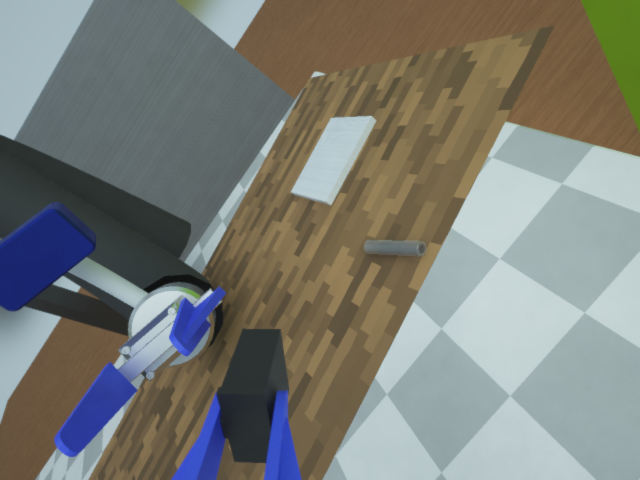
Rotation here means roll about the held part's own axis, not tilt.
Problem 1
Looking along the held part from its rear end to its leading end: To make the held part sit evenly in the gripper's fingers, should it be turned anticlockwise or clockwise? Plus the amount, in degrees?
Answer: Clockwise, 4 degrees

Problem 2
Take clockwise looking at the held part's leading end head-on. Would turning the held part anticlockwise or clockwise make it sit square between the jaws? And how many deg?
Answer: Anticlockwise, 4 degrees

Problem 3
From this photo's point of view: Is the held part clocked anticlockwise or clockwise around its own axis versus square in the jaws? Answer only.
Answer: Anticlockwise
